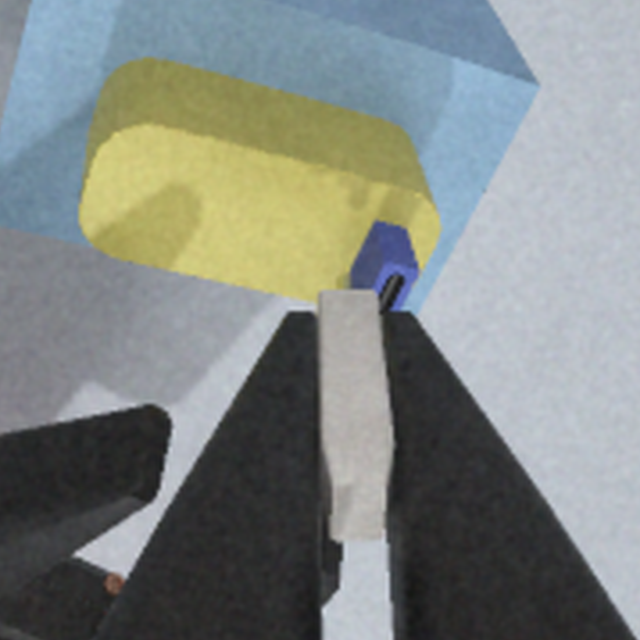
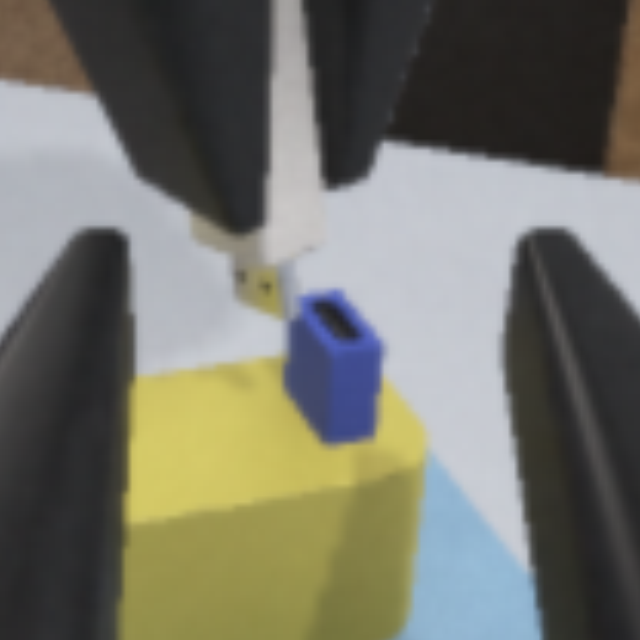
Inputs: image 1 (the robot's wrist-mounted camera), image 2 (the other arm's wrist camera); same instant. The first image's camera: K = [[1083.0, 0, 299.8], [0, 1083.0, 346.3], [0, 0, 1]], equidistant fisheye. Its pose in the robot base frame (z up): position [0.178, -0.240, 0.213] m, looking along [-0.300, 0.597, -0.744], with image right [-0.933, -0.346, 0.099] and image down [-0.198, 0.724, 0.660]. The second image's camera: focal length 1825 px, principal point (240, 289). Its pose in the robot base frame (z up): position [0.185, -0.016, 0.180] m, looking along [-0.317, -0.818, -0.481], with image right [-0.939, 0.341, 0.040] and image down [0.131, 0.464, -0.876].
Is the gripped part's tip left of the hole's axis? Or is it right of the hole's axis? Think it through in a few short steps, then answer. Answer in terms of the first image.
Tip at (344, 297), hole at (388, 296)
Gap along the axis ≈ 2.6 mm
Pushed straight in, it lands at (342, 286)
Its miss has a component of 42.3 px left
Scale that way ≈ 6.94 px/mm
Offset = 42.3 / 6.94 = 6.1 mm
Final answer: Left
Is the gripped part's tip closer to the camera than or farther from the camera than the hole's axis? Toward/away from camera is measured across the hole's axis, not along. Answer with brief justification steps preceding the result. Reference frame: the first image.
The first image: tip at (344, 297), hole at (388, 296)
The second image: tip at (268, 307), hole at (335, 320)
Let g be the gap along the axis, d the offset away from the first image's camera, and s the offset to the right in the first image
s ≈ -6.1 mm
In the first image it looks -1.4 mm out along the axis: 0.65 g + 0.76 d + 0.02 s = -1.4
In the second image it looks 0.7 mm out along the axis: 0.87 g - 0.27 d + 0.42 s = 0.7
Solving: g = 2.6 mm, d = -3.9 mm
Final answer: Closer
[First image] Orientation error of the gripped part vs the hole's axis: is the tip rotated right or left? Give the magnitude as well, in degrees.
Right, 4°
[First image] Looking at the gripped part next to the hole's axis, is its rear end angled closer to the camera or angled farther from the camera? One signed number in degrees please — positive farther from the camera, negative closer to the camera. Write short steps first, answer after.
Tip at (344, 297)
30 mm back along its center line: (353, 429)
If it were straight, that would be at (376, 453)
The difference has a component of 25.8 px closer to the camera
At about 5.65 px/mm, that's 25.8 / 5.65 = 4.6 mm
Its rear end leans asin(4.6 / 30) = 9° that way, so its tip points farther from the camera
Final answer: -9
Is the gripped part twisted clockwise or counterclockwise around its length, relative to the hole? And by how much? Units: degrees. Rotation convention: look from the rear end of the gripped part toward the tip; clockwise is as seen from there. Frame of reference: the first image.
Counterclockwise, 20°
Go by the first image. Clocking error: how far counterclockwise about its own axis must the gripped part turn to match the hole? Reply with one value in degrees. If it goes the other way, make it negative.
-20
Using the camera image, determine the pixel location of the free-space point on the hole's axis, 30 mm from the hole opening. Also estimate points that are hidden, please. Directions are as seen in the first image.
(425, 446)
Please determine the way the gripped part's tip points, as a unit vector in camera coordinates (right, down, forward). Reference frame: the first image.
[0.00, -0.56, 0.83]
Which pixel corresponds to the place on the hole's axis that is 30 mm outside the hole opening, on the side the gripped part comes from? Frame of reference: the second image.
(357, 28)
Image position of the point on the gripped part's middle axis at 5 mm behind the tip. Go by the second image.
(261, 260)
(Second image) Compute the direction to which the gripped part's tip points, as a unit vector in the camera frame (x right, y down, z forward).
[0.12, 0.89, 0.44]
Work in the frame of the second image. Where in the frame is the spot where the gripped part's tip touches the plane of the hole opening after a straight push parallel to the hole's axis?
(266, 331)
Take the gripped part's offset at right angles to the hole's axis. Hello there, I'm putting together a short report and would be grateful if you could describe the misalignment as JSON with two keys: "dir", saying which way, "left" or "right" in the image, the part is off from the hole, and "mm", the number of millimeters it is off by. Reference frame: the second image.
{"dir": "left", "mm": 6.5}
